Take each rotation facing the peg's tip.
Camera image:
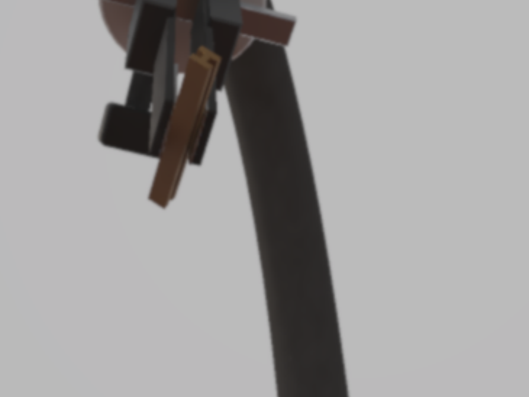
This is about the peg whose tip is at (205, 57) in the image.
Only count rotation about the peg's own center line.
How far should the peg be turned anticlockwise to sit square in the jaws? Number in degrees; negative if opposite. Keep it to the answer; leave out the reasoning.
+28.1
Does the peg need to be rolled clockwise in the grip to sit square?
no
